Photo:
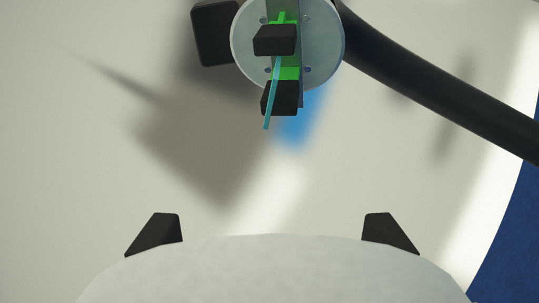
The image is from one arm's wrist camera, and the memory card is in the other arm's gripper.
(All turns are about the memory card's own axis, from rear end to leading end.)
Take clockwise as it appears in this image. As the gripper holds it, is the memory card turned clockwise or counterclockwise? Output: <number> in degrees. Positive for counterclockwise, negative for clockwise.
-15.1
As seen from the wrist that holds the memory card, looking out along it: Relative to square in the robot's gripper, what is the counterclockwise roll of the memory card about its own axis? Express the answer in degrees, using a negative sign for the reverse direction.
15.1
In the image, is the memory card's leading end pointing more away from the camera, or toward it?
Toward
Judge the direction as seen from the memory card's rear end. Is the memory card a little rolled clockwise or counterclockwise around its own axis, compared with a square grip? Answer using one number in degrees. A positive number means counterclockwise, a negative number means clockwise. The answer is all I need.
15.1
